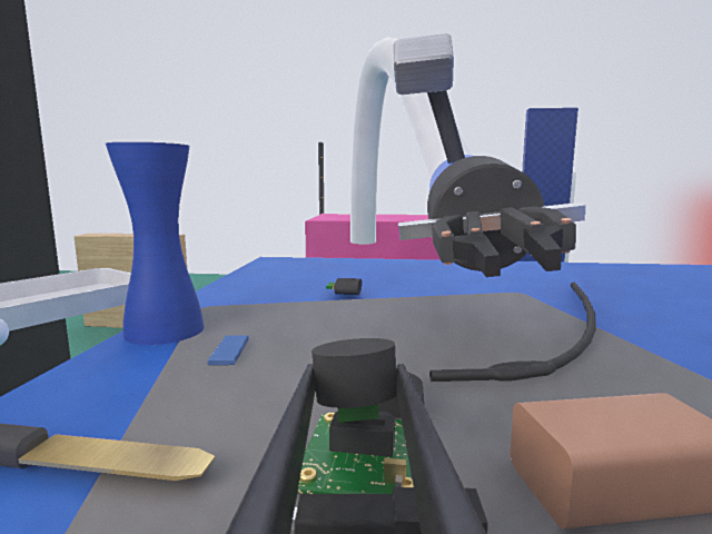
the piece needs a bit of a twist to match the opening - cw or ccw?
cw
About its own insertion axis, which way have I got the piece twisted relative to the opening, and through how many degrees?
Counterclockwise, through 13.3 degrees.
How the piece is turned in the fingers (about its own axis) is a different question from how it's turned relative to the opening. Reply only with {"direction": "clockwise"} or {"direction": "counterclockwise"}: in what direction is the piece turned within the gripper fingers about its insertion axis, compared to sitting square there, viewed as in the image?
{"direction": "counterclockwise"}
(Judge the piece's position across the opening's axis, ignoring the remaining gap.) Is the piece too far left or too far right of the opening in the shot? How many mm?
Left, 1.6 mm
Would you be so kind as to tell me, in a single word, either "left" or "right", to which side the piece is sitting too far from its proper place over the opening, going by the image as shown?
left
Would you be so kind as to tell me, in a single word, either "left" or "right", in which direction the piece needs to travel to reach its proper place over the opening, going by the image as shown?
right
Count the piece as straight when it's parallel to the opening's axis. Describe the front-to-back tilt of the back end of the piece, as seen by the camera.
Leaning toward the camera
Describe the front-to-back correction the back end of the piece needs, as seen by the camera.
Leaning away from the camera
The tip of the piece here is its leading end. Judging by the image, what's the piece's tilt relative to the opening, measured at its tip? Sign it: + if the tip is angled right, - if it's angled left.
3.7°
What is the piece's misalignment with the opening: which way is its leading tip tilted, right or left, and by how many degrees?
Right, 3.7 degrees
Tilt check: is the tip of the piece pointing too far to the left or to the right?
right
